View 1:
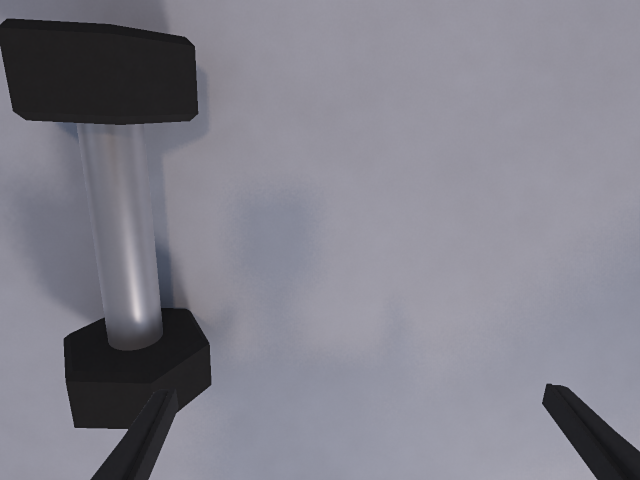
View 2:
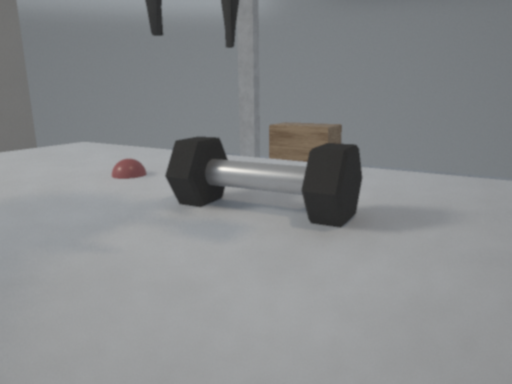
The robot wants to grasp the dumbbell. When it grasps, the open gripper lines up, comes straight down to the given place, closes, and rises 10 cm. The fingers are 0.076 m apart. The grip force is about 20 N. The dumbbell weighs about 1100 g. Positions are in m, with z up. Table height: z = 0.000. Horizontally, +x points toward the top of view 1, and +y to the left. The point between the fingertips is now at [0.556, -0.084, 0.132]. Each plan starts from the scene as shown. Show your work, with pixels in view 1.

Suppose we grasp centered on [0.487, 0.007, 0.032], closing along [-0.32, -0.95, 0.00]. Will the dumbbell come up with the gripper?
Open fingertips: [66, 349] and [223, 389]
Their height above the table: 0.032 m
Way in: a finger hits the dumbbell at [64, 347].
Answer: No.

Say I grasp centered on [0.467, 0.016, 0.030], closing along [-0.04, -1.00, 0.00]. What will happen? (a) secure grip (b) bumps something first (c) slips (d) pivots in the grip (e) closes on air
Open fingertips: [60, 399] and [211, 403]
Their height above the table: 0.030 m
Way in: clear.
Between the pads: nothing. They close 0.006 m to the side of it.
Answer: e
